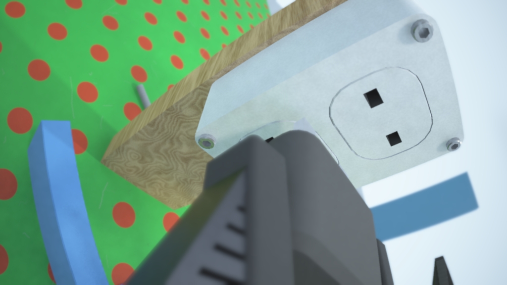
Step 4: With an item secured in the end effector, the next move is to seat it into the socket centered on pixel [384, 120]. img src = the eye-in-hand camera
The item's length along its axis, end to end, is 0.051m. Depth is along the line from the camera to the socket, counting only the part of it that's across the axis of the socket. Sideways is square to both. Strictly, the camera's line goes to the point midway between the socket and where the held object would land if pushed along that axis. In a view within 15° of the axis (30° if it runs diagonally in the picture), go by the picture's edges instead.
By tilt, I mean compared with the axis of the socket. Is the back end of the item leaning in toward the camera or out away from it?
toward

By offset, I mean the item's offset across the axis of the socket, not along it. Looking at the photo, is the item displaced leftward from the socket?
Yes

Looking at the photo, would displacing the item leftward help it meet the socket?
No

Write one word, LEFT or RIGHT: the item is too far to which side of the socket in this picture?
LEFT

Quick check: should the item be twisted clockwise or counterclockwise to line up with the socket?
clockwise
